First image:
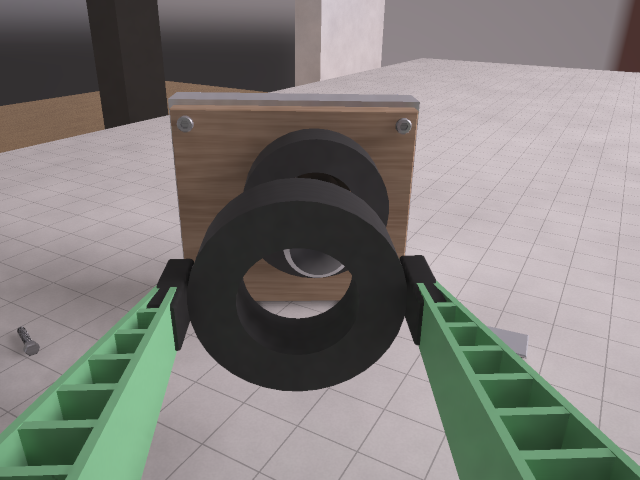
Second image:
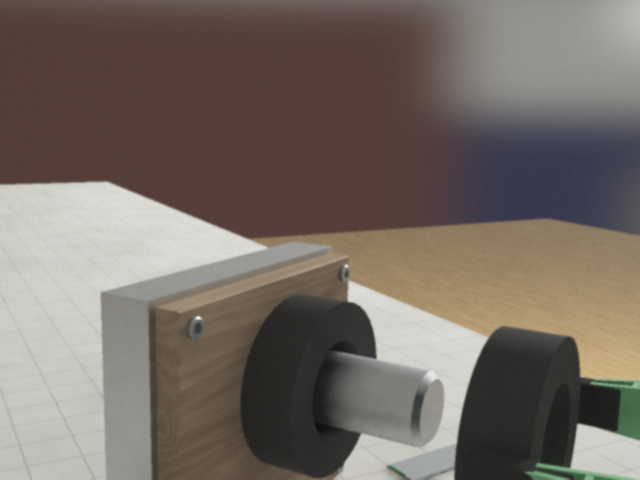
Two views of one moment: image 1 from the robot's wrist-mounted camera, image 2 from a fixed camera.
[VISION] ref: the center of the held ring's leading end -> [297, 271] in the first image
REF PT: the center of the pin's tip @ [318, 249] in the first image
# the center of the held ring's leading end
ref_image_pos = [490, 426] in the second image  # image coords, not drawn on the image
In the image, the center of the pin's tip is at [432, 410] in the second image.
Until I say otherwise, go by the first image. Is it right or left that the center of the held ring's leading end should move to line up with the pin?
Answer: Right

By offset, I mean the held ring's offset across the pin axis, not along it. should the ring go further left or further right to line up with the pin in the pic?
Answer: further right

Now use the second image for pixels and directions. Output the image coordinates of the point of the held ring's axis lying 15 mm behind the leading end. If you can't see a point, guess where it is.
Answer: [545, 438]

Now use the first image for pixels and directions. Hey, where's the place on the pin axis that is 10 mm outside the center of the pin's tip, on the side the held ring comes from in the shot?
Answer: [320, 263]

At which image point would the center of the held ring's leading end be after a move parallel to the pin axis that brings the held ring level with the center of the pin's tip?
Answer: [297, 242]

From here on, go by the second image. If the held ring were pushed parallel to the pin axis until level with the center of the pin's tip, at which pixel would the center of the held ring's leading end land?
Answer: [423, 411]

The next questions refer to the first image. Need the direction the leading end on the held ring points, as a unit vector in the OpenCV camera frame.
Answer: [-0.04, -0.41, 0.91]

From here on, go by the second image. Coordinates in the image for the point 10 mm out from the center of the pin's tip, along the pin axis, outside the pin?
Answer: [465, 417]

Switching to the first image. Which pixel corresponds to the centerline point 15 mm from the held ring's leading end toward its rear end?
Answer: [298, 298]

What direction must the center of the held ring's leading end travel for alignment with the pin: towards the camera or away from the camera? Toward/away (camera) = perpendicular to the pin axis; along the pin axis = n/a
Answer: Away

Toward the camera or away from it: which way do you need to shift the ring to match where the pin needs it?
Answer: Away

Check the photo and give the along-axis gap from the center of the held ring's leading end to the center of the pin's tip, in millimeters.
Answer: 19.4 mm

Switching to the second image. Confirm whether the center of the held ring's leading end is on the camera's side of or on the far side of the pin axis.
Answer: Camera's side

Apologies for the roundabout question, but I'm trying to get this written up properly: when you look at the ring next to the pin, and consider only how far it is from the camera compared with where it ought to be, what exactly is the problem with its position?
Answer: It's too close to the camera
